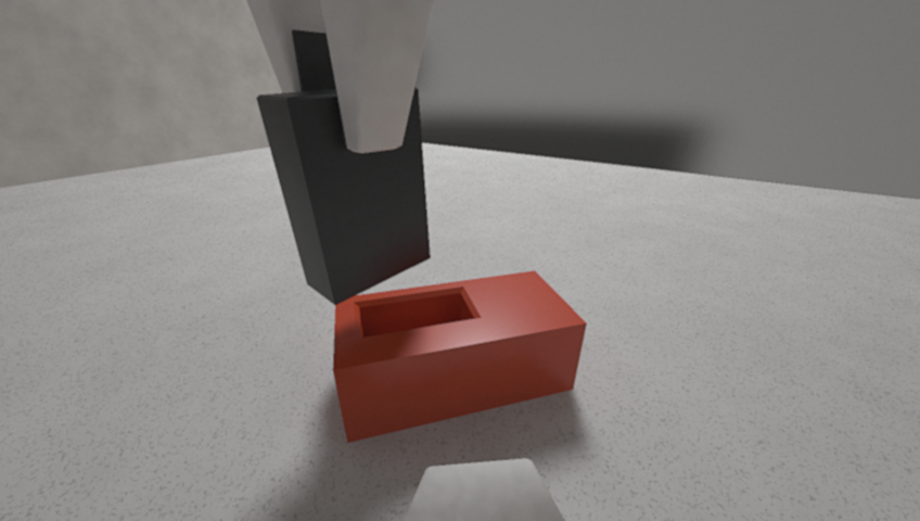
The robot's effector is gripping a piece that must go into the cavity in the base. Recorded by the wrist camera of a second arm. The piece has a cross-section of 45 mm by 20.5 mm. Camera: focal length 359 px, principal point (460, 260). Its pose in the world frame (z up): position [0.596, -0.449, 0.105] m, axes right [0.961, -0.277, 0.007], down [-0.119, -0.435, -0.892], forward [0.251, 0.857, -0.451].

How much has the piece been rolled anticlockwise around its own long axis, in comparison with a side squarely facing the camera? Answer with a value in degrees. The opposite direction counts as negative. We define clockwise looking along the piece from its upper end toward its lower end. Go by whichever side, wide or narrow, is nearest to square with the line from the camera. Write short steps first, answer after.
Across its lower end, its midline runs from (322, 295) to (413, 253)
Square to the camera, that would run from (315, 281) to (425, 263)
So it's rolled about 30° anticlockwise
Answer: +30
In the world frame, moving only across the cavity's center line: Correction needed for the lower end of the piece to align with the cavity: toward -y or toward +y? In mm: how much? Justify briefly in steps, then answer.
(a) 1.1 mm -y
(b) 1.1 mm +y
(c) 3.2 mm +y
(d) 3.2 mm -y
Move to the right ≈ 16.3 mm, along [1.00, -0.08, 0.00]
Move further from the camera ≈ -1.9 mm, along [0.08, 1.00, 0.00]
y: 16.3 × -0.08 + -1.9 × 1.0 = -3.2 mm
Answer: d
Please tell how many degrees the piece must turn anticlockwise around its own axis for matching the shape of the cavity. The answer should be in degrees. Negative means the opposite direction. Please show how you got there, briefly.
Across its lower end, its midline runs from (322, 295) to (413, 253)
Matched to the cavity, that would run from (315, 281) to (425, 263)
So it's rolled about 31° anticlockwise
Answer: -31
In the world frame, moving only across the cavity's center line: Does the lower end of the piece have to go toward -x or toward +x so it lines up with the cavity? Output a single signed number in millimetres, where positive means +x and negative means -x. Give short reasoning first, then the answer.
Move to the right ≈ 16.3 mm, along [1.00, -0.08, 0.00]
Move further from the camera ≈ -1.9 mm, along [0.08, 1.00, 0.00]
x: 16.3 × 1.0 + -1.9 × 0.08 = 16.1 mm
Answer: +16.1
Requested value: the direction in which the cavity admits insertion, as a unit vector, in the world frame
[0.00, 0.00, -1.00]
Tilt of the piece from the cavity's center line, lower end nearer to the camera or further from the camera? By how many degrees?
2° further
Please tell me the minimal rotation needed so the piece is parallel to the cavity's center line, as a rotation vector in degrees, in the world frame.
[-1, 2, 0]
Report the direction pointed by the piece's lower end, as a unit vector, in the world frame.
[0.04, 0.03, -1.00]
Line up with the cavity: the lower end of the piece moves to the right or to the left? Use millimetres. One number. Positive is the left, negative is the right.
-16.3
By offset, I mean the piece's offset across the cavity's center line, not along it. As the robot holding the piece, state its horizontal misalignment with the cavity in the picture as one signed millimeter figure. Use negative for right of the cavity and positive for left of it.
+16.3 mm
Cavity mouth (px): (415, 309)
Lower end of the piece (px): (372, 272)
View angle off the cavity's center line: 56°
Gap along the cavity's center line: 19.1 mm
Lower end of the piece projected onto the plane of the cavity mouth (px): (377, 311)
